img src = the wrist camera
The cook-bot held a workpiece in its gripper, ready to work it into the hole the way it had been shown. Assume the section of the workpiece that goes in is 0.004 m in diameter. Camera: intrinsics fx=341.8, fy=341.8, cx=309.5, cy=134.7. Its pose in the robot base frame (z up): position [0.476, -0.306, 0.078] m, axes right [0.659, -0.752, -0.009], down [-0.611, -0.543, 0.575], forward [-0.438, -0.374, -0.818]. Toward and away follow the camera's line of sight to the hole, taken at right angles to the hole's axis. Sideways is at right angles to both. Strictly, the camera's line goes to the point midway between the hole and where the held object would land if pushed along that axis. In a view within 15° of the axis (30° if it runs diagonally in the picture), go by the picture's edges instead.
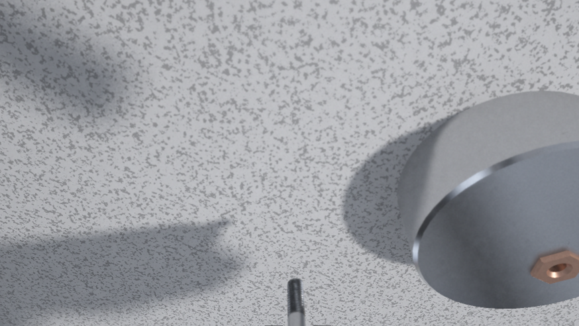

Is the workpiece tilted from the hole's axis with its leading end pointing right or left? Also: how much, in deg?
Left, 8 degrees
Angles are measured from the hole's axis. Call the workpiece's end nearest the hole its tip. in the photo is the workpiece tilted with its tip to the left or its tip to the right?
left
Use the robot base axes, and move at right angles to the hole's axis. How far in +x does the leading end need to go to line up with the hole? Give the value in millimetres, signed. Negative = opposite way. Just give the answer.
+43
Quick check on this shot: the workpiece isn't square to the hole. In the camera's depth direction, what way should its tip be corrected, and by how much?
Toward the camera, 9°
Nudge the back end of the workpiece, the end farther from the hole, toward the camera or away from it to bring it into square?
Away from it
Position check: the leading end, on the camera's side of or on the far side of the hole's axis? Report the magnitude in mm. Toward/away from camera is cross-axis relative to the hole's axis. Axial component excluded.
Camera's side, 30 mm
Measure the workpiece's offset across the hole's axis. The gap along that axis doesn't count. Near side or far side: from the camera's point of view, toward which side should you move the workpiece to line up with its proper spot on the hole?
Far side
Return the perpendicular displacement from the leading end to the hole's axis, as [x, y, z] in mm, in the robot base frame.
[42.8, -55.9, 0.0]
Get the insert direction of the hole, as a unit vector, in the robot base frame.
[0.00, 0.00, -1.00]
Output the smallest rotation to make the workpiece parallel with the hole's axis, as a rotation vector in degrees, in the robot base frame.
[4, -12, 0]
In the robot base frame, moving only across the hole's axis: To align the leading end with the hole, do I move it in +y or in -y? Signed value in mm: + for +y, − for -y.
-56
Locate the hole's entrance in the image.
(559, 270)
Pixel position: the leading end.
(295, 283)
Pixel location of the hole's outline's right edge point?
(568, 268)
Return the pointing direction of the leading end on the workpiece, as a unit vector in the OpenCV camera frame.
[-0.07, -0.40, 0.92]
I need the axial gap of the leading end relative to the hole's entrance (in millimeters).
7 mm
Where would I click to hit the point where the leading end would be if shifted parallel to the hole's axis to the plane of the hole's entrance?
(296, 257)
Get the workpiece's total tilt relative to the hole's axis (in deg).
13 degrees
